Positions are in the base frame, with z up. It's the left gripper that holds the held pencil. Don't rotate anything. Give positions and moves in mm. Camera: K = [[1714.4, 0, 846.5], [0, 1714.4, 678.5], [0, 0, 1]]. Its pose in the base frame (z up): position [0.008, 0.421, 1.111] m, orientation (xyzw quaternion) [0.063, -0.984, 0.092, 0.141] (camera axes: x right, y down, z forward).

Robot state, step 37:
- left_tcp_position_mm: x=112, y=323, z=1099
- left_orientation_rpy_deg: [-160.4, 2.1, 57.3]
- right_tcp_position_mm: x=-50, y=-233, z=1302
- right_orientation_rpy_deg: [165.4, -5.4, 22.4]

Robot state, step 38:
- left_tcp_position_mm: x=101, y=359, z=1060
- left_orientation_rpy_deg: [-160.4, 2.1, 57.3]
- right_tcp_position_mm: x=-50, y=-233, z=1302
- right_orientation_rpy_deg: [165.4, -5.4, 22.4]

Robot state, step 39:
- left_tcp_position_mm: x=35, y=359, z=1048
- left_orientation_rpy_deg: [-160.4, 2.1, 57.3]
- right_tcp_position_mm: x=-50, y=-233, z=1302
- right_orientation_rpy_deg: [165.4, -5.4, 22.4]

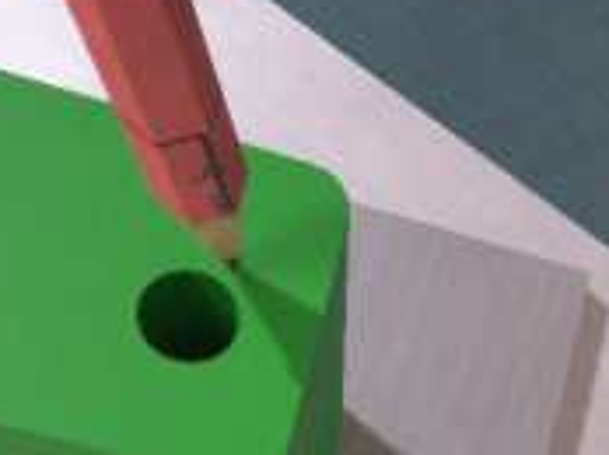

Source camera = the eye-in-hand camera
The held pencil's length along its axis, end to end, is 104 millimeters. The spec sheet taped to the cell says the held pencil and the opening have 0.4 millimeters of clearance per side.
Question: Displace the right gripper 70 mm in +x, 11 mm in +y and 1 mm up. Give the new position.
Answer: x=20, y=-222, z=1303
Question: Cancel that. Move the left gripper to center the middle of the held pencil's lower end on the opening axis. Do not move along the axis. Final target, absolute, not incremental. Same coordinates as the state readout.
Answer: x=38, y=364, z=1048
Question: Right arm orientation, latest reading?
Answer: [165.4, -5.4, 22.4]
